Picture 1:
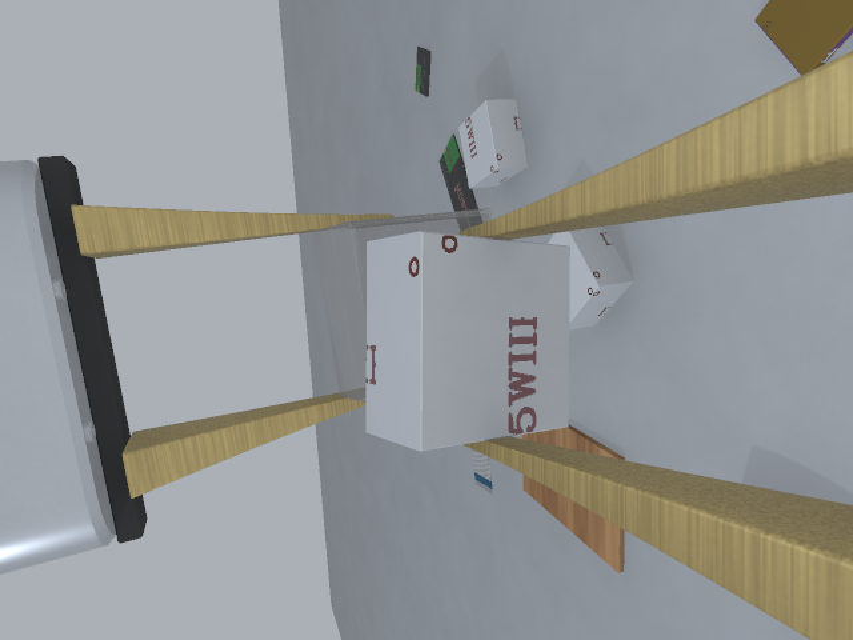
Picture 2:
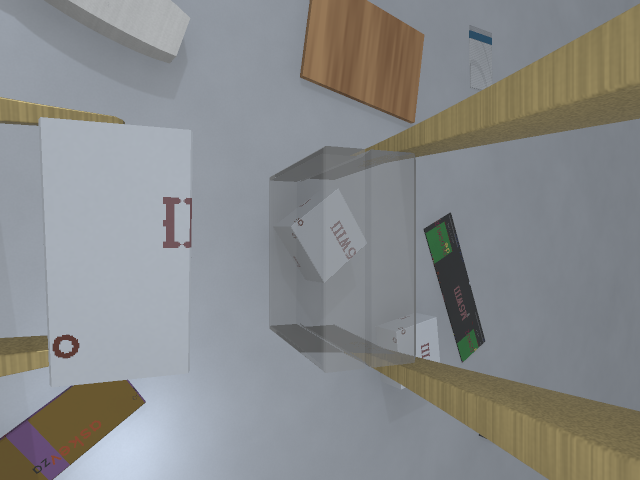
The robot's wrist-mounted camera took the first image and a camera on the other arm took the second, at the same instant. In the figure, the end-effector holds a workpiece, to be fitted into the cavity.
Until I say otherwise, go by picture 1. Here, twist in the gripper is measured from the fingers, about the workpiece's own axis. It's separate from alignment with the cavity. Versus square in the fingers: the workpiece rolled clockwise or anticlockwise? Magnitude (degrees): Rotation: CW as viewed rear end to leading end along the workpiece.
0 degrees
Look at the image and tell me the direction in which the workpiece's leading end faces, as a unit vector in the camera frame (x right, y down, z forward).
[-0.58, -0.02, 0.82]
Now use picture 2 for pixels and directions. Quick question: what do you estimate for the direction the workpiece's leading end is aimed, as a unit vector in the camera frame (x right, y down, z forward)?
[0.94, 0.00, 0.35]
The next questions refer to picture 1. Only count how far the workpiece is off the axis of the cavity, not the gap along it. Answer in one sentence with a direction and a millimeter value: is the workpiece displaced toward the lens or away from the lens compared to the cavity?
It is displaced 19.8 mm toward the lens.
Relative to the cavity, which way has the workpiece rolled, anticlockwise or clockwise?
Clockwise
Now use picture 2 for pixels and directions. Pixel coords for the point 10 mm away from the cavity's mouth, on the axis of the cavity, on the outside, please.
[254, 256]
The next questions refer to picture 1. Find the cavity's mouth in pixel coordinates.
[438, 300]
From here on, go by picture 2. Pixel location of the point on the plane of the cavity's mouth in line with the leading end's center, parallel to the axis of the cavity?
[318, 237]
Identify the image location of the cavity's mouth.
[291, 255]
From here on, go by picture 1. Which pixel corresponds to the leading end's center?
[442, 335]
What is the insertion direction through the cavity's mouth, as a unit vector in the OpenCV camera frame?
[-0.58, -0.02, 0.82]
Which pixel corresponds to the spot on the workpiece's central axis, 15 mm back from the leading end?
[486, 337]
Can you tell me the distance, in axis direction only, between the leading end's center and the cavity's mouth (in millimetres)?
28.5 mm
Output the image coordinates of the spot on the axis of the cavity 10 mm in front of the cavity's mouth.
[460, 300]
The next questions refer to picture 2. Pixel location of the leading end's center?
[184, 236]
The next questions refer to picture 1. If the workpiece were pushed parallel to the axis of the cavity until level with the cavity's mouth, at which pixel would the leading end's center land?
[377, 331]
